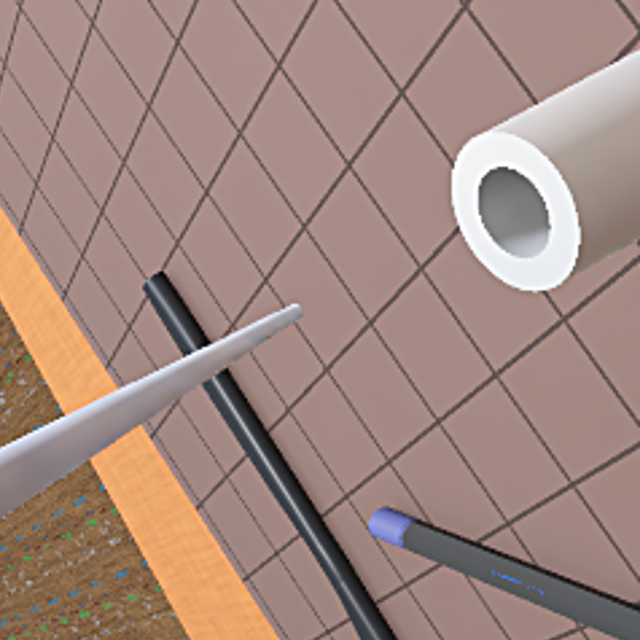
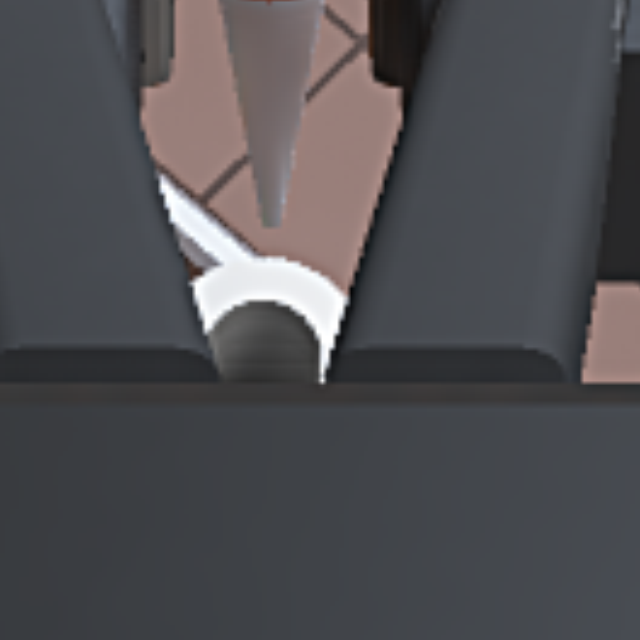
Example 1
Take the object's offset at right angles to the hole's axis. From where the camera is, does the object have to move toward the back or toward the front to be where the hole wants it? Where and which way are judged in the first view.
front
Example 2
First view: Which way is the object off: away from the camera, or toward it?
away
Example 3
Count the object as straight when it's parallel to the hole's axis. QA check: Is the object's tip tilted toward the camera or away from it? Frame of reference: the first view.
The tip is tilted 1.6° toward the camera.
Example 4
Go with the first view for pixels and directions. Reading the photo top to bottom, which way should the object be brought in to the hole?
Toward the bottom
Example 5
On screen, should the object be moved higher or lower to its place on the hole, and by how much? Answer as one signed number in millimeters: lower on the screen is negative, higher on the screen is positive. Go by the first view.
-1.5 mm
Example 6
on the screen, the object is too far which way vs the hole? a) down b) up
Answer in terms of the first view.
b
